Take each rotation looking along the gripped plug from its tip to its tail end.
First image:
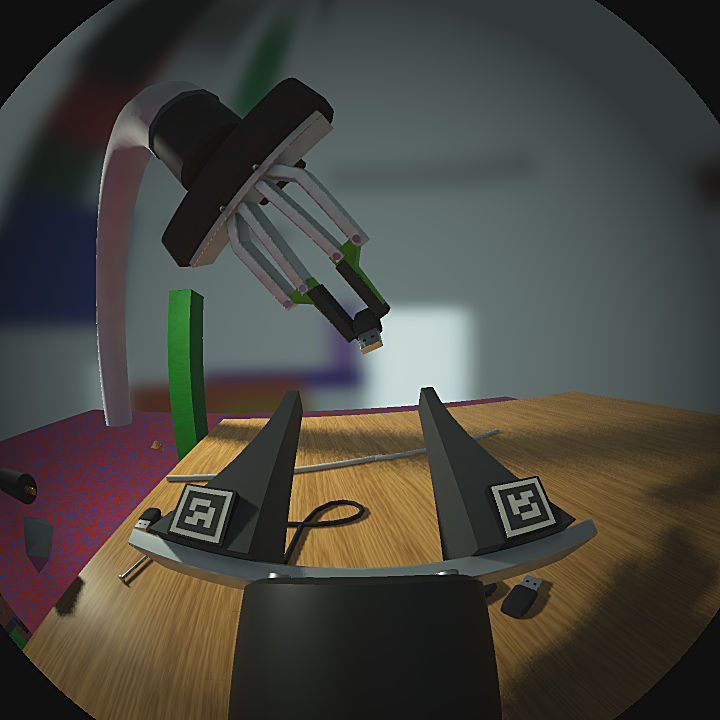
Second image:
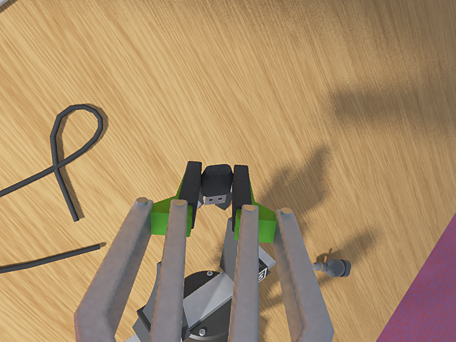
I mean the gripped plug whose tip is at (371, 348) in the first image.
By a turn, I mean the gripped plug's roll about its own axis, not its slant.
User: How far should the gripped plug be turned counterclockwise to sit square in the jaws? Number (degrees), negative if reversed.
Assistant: 14
